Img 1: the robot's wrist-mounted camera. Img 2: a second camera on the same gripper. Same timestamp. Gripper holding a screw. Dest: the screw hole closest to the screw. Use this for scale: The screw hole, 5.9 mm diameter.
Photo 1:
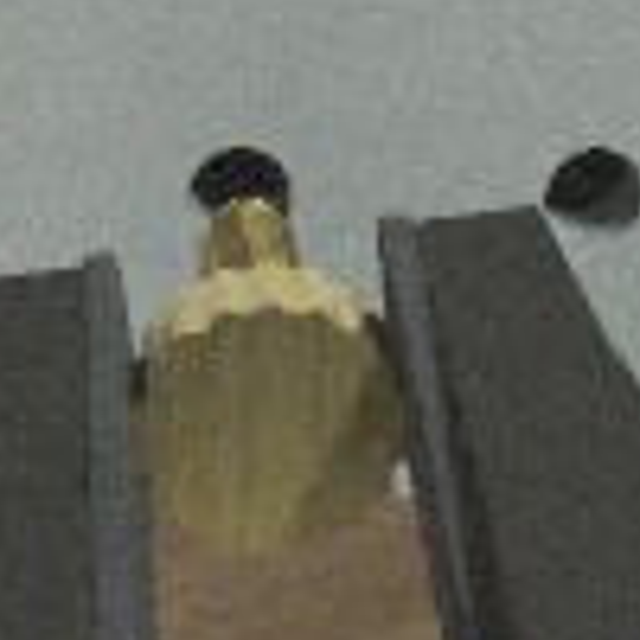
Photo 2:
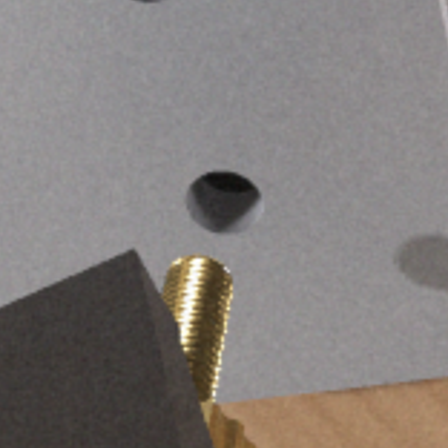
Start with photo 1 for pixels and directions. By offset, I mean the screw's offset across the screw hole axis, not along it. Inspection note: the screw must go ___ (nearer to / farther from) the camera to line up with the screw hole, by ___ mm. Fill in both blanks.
Farther from, 0.8 mm
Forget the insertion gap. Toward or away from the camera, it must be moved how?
Away from the camera
